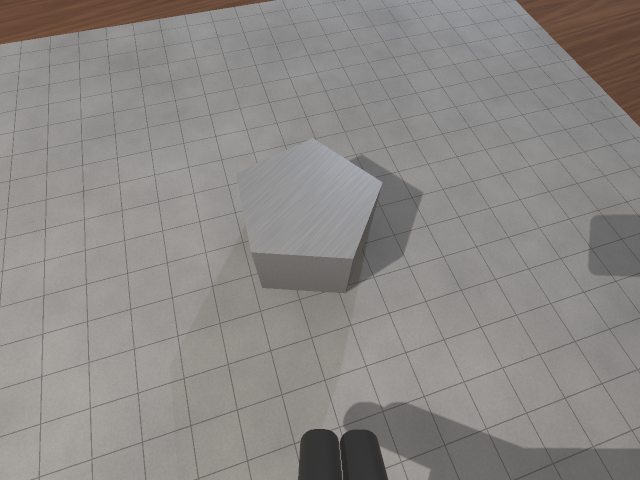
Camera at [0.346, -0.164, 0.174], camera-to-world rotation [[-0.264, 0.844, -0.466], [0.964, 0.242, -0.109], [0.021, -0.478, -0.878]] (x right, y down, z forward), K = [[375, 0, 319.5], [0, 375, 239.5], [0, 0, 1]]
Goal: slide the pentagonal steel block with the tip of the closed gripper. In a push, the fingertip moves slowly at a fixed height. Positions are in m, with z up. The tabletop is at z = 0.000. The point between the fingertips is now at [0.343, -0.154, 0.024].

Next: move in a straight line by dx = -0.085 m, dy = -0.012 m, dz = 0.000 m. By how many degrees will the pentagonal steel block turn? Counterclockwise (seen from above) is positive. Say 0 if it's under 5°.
23
